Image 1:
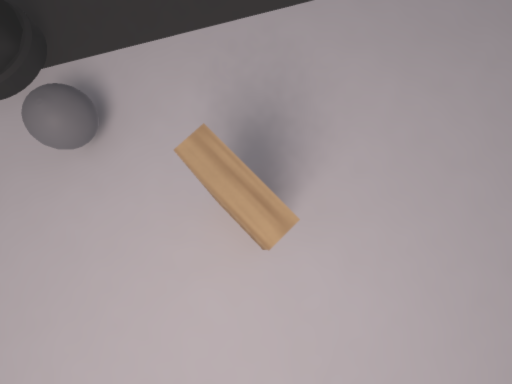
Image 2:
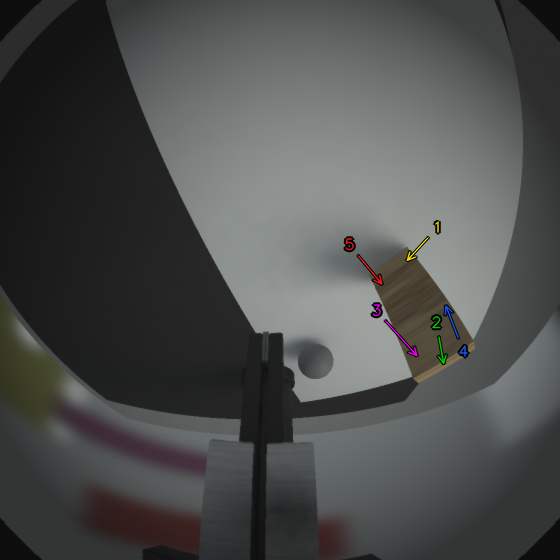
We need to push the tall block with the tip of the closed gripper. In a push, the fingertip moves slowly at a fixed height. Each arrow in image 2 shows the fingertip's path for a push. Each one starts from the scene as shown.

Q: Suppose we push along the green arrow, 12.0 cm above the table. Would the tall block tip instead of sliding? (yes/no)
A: yes

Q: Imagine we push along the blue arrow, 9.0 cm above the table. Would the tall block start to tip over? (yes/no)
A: yes
